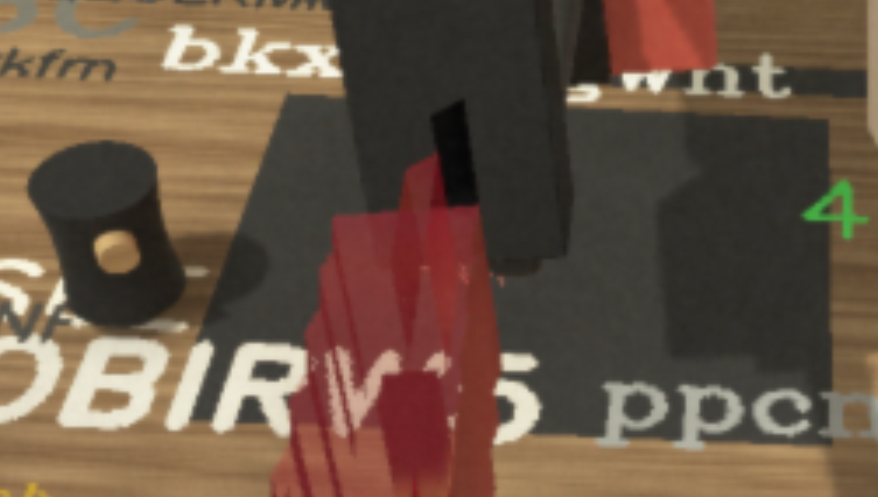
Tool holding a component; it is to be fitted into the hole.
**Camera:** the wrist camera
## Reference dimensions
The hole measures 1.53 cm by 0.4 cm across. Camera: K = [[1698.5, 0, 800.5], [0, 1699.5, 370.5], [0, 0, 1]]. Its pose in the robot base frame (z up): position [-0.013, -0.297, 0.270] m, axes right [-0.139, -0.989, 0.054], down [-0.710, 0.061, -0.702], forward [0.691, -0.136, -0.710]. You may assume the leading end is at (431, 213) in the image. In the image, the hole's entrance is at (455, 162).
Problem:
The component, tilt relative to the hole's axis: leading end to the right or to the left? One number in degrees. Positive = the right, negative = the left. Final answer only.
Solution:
-3

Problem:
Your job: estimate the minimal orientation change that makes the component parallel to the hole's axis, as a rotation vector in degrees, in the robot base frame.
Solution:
[0, 3, -3]

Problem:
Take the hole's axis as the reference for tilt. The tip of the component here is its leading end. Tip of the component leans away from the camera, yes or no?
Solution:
No

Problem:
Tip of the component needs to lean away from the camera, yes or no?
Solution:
Yes

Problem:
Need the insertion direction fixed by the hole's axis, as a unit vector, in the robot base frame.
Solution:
[0.97, -0.08, -0.23]

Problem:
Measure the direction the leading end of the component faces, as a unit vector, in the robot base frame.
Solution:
[0.98, -0.04, -0.19]

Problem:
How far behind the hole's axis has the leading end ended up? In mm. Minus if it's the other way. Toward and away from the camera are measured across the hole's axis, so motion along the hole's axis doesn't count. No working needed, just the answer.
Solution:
-2

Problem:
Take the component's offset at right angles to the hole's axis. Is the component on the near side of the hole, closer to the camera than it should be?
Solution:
Yes

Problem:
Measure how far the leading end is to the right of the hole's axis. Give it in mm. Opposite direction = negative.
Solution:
-1

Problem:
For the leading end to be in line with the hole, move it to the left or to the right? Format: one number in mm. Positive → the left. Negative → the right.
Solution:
-1

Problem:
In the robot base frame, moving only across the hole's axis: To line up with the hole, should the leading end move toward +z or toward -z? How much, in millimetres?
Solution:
-z, 3 mm
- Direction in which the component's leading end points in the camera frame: [-0.11, -0.56, 0.82]
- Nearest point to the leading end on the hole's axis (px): (436, 236)
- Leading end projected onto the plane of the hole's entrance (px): (450, 141)
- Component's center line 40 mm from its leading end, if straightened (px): (373, 432)
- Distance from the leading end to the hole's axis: 3 mm
